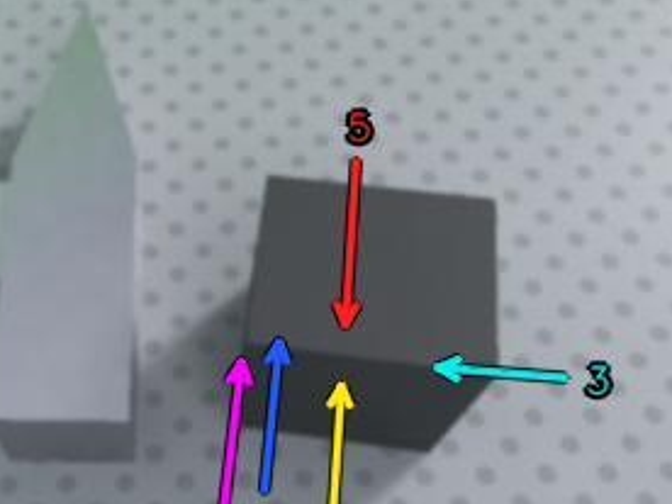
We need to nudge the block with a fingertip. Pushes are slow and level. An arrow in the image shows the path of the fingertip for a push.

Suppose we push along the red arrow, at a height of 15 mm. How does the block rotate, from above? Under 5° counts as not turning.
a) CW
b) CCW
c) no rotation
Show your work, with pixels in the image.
The push goes from (356, 161) to (345, 324).
In the image, it goes mostly down.
The center of mass is at (352, 322). Projected to the push's height, it's at (345, 339).
The push's line passes through the center of mass.
Pushing down, through the center of mass, slides it with almost no turn.
Answer: c
